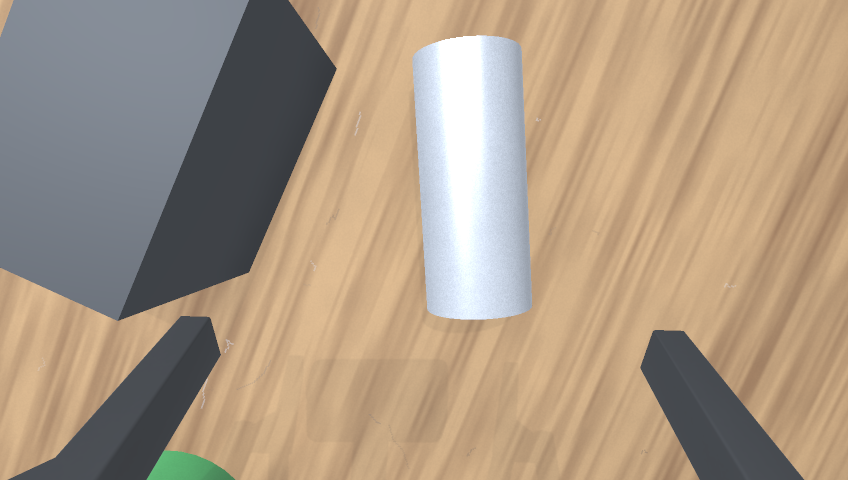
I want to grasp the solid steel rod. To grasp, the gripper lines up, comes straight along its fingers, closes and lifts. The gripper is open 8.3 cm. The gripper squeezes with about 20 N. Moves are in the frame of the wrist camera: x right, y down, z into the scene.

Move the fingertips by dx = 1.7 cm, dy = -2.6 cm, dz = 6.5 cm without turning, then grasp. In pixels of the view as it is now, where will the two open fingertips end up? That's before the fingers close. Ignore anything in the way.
[353, 218] and [600, 224]

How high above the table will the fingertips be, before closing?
3.7 cm

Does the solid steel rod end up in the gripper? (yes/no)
no

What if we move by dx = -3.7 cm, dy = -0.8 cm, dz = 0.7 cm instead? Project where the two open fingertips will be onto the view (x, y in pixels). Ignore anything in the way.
[58, 293] and [452, 304]

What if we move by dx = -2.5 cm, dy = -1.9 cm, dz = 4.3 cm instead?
[198, 241] and [485, 248]
